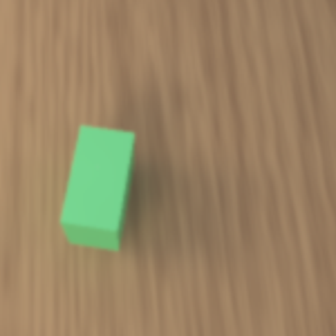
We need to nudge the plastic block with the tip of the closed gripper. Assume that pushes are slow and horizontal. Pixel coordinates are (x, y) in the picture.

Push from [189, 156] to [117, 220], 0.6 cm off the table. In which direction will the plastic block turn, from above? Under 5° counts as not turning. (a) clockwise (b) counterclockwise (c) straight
a
